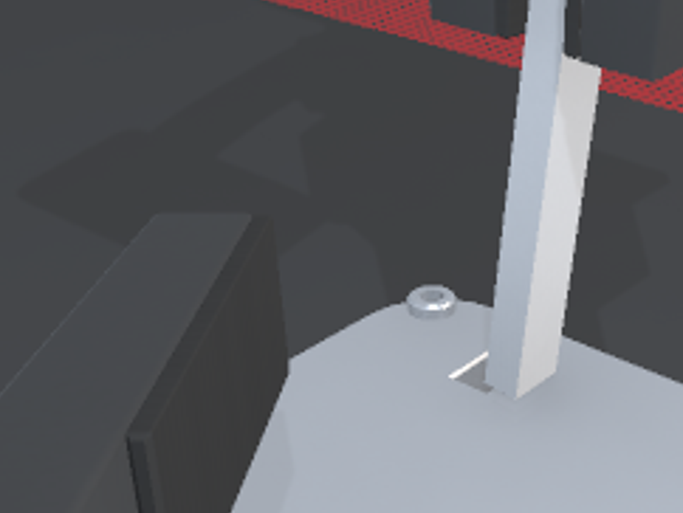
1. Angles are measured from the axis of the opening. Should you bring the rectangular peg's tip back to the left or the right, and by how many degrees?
The right, 5.2°
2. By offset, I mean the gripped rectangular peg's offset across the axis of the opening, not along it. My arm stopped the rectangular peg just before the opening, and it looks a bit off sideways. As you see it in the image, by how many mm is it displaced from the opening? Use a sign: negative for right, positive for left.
-3.8 mm
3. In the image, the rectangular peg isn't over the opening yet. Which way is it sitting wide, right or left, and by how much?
Right, 3.8 mm
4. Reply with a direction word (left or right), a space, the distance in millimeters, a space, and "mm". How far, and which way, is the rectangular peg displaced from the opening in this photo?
right 3.8 mm
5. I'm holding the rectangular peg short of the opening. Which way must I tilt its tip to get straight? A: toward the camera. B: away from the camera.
A
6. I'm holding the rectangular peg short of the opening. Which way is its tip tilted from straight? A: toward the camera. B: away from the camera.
B
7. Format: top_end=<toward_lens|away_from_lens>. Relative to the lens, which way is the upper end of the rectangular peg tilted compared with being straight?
top_end=toward_lens
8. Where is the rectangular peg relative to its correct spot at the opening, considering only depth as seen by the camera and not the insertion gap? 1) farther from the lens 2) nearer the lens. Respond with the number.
2
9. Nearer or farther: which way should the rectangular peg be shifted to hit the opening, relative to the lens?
Farther
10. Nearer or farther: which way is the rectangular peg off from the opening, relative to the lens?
Nearer
